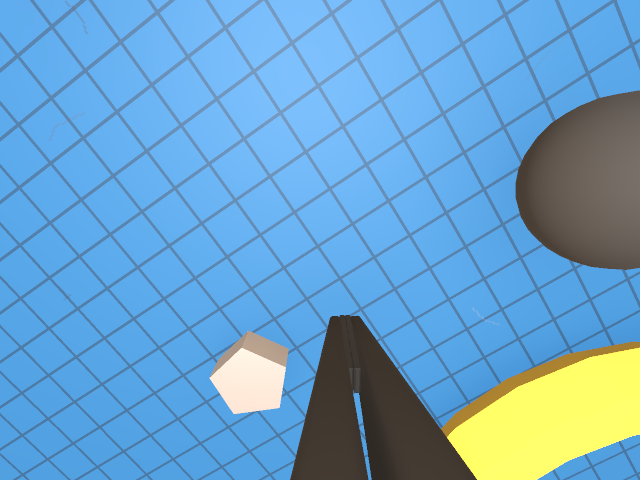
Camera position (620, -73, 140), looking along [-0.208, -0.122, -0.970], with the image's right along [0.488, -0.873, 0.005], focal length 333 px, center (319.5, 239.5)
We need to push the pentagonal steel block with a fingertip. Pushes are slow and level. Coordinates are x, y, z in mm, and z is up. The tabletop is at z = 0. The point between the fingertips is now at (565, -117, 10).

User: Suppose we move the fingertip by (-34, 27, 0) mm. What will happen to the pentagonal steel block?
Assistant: It slides, and turns counterclockwise by about 25° (seen from above).
